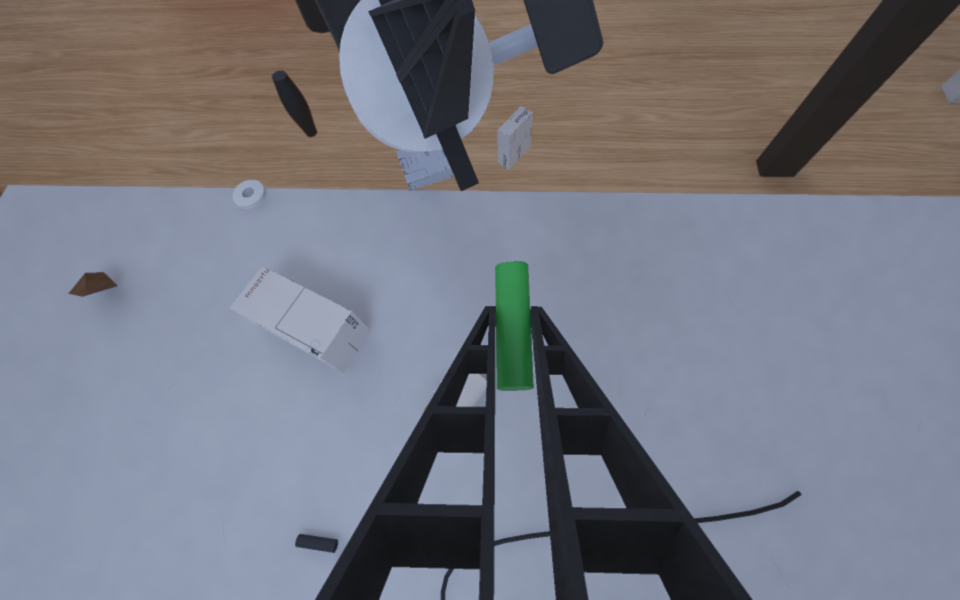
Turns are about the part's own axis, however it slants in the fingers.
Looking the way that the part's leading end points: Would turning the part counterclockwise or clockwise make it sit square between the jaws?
Clockwise
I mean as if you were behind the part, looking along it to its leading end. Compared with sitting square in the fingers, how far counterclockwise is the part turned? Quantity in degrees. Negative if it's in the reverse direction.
13
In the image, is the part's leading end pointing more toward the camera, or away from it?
Away
